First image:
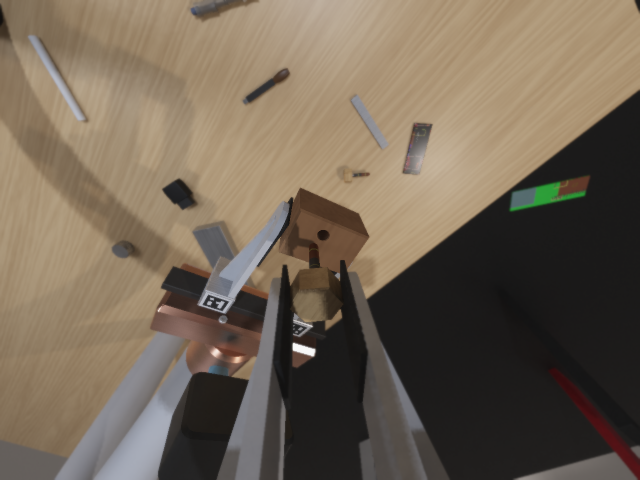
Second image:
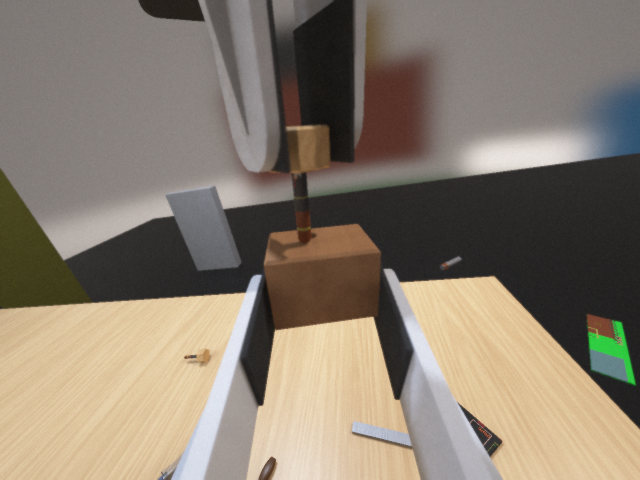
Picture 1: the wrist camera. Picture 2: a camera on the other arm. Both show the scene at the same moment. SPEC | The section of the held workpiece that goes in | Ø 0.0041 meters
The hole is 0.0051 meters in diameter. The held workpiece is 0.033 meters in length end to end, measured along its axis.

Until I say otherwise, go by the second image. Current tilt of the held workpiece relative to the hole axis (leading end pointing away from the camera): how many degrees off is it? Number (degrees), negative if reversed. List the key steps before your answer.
If it were straight, the held workpiece would be seen about 66° from end-on
It's seen about 63° from end-on
Its back end leans 66 - 63 = 3° closer to the camera, so its leading end points farther from the camera
=> +3
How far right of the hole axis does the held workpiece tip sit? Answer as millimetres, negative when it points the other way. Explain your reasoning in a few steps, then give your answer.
Leading end at [305, 242], hole at [308, 235]
Gap along the axis ≈ 0.2 mm
Pushed straight in, it lands at [305, 243]
Its miss has a component of 4.3 px left
Scale that way ≈ 3.1 px/mm
Offset = 4.3 / 3.1 = 1.4 mm
=> -1.4
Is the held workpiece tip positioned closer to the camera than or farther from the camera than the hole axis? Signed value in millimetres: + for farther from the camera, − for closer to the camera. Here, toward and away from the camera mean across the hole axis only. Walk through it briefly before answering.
The second image: leading end at [305, 242], hole at [308, 235]
The first image: leading end at [313, 245], hole at [323, 235]
Let g be the gap along the axis, d the offset away from the second image's camera, and s the offset to the right in the second image
s ≈ -1.4 mm
In the second image it looks -2.1 mm out along the axis: 0.92 g + 0.38 d = -2.1
In the first image it looks 3.4 mm out along the axis: 0.53 g - 0.68 d + 0.5 s = 3.4
Solving: g = 0.2 mm, d = -5.9 mm
=> -5.9
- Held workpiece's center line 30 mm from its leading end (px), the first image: [316, 299]
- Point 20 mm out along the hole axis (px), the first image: [327, 265]
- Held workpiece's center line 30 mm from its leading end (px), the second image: [295, 138]
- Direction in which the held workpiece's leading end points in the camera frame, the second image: [0.05, 0.90, 0.44]
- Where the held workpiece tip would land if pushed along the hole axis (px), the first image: [313, 244]
